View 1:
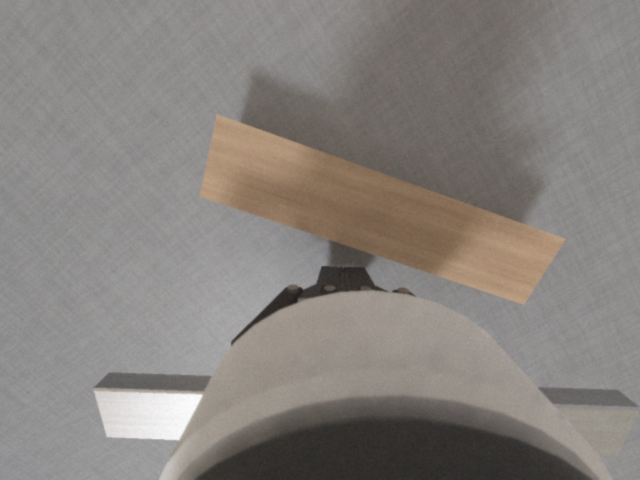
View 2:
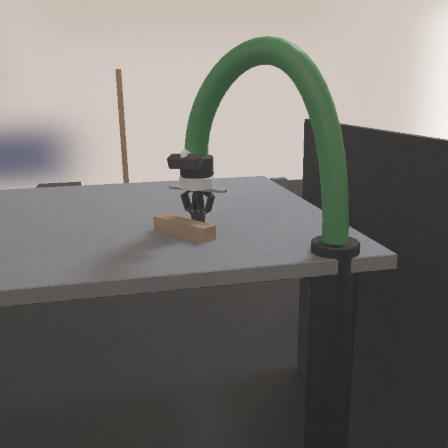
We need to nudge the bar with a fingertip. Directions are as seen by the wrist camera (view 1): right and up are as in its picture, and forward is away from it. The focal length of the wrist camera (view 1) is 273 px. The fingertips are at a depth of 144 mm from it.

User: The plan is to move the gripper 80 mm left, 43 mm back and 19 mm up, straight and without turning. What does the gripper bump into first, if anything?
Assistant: Nothing

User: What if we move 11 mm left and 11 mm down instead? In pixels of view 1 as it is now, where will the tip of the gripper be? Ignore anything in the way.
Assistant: (321, 303)

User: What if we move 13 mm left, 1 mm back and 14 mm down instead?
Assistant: (317, 310)

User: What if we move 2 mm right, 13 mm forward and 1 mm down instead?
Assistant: (344, 279)

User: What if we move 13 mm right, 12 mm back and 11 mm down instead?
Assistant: (371, 308)
